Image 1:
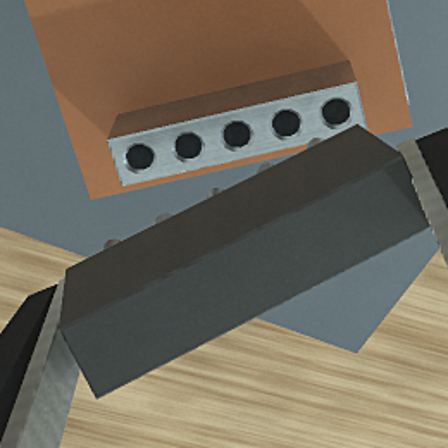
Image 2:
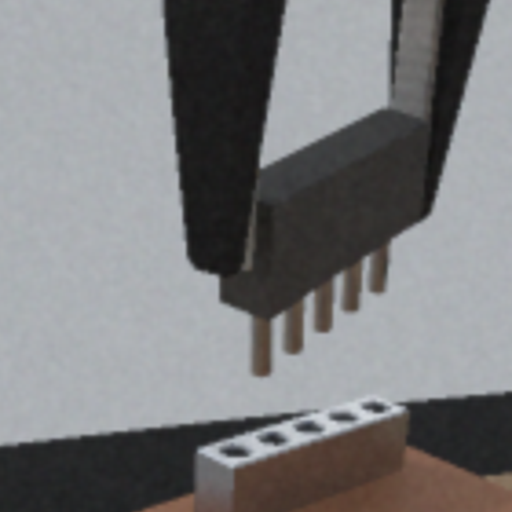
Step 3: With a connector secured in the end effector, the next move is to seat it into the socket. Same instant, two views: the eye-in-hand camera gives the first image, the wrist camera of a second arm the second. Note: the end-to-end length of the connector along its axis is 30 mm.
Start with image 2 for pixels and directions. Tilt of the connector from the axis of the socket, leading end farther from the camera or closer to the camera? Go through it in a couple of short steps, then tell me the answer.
If it were straight, the connector would be seen about 73° from end-on
It's seen about 59° from end-on
Its rear end leans 73 - 59 = 14° closer to the camera, so its leading end points farther from the camera
Answer: Farther
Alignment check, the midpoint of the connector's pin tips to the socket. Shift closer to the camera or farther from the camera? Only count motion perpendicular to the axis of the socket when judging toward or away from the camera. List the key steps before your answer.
Image 2: leading end at (321, 327), socket at (309, 427)
Image 1: leading end at (216, 198), socket at (237, 136)
Let g be the gap along the axis, d the offset away from image 2's camera, and s the offset to the right in image 2
s ≈ 0.5 mm
In image 2 it looks 15.8 mm out along the axis: 0.93 g + 0.37 d = 15.8
In image 1 it looks 8.9 mm out along the axis: 0.39 g + 0.79 d - 0.48 s = 8.9
Solving: g = 15.4 mm, d = 4.0 mm
Answer: Closer
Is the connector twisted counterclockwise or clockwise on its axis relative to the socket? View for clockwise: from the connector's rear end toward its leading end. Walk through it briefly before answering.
Across its leading end, its midline runs from (313, 324) to (330, 331)
Matched to the socket, that would run from (314, 324) to (328, 331)
So it's rolled about 10° counterclockwise
Answer: Counterclockwise
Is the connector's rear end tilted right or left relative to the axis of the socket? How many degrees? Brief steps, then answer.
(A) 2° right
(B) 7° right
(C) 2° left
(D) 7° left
Leading end at (321, 327)
30 mm back along its center line: (333, 153)
If it were straight, that would be at (341, 140)
The difference has a component of 6.5 px left
At about 6.76 px/mm, that's 6.5 / 6.76 = 1.0 mm
Its rear end leans asin(1.0 / 30) = 2° that way, so its leading end points right
Answer: C
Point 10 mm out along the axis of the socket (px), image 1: (235, 162)
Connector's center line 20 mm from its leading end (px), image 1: (237, 244)
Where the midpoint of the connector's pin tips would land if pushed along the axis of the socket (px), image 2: (313, 418)
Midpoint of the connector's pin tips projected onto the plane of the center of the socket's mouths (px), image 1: (220, 153)
